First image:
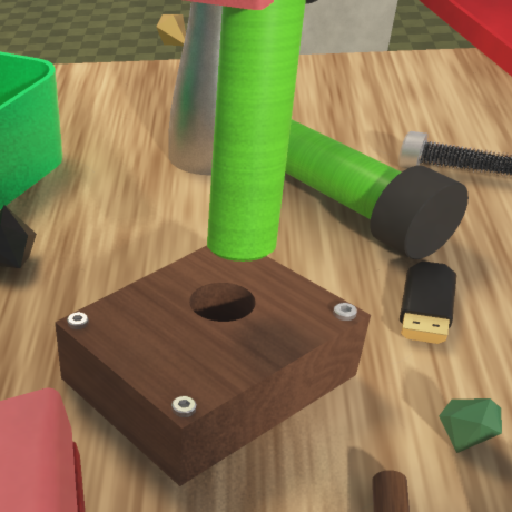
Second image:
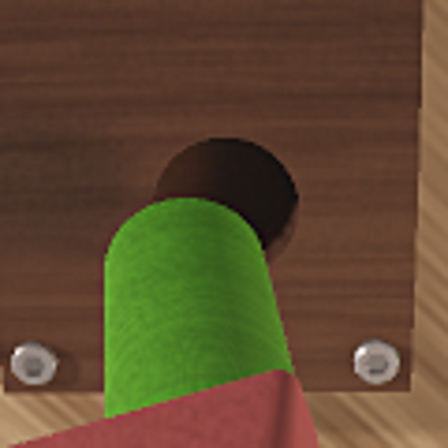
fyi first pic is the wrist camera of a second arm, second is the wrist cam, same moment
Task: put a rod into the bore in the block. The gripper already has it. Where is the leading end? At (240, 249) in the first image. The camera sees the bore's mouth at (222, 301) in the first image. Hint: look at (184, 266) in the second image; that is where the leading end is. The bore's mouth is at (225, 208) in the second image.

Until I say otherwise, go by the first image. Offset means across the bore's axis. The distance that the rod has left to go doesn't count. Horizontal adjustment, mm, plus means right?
-4.3 mm
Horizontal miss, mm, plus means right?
4.3 mm
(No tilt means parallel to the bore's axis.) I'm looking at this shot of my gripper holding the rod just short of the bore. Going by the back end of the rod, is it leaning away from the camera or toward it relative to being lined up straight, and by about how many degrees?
Away from the camera, 10°
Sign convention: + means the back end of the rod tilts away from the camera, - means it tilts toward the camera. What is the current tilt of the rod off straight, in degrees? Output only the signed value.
+10
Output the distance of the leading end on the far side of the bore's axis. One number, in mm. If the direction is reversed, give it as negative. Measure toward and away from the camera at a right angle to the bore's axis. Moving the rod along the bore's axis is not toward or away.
-2.1
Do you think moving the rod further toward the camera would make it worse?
Yes
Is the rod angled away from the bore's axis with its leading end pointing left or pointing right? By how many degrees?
0 degrees
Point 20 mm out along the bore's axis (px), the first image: (226, 249)
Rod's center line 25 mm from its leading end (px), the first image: (248, 168)
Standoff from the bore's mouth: 21.8 mm
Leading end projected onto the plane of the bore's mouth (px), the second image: (194, 218)
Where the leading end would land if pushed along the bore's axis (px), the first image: (235, 306)
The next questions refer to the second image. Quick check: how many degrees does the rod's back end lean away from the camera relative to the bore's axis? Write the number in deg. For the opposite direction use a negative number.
+6
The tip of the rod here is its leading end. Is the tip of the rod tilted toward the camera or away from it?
toward
